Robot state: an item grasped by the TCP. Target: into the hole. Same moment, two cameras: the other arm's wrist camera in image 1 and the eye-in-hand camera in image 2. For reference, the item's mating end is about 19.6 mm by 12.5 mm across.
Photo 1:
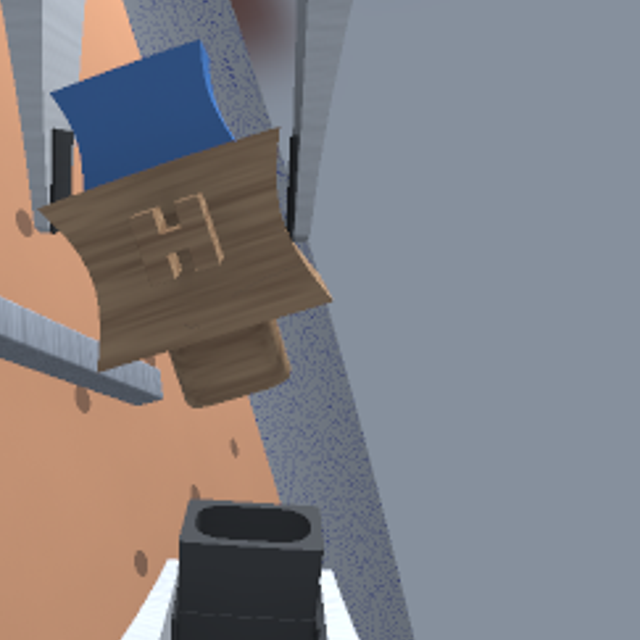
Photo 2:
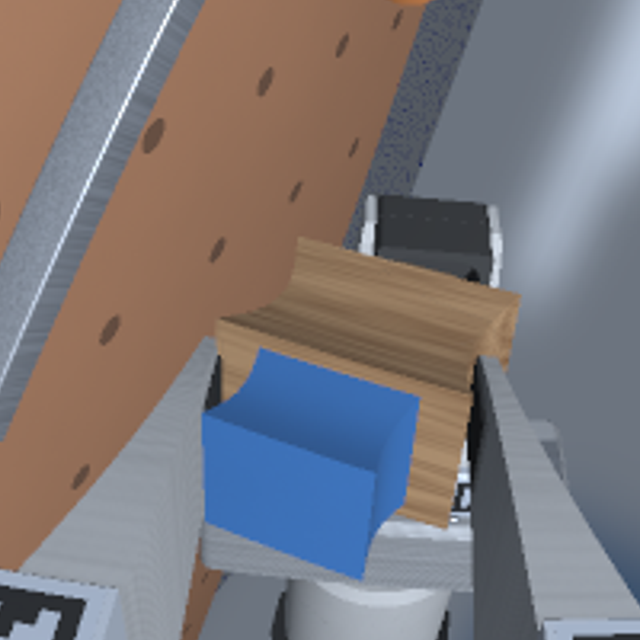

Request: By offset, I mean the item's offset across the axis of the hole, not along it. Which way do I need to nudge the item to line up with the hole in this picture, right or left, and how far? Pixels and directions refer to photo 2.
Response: Right, 1.9 mm
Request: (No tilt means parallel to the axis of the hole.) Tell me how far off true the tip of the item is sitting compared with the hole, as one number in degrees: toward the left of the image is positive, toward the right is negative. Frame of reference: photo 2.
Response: -20°
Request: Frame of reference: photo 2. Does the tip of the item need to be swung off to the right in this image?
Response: No.
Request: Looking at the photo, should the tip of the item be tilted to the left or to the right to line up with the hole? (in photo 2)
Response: To the left.
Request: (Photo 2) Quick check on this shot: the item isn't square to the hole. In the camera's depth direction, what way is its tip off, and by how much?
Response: Away from the camera, 3°
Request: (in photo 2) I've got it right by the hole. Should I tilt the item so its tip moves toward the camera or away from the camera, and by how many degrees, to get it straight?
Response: Tip toward the camera, 3°
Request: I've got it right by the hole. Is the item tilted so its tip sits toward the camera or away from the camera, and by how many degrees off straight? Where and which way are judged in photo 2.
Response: Tip away from the camera, 3°
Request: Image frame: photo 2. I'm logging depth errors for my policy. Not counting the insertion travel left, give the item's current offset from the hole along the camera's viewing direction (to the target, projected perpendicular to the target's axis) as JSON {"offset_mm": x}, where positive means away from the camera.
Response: {"offset_mm": -11.7}
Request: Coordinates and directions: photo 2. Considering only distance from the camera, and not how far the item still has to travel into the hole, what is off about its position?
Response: It is too close to the camera
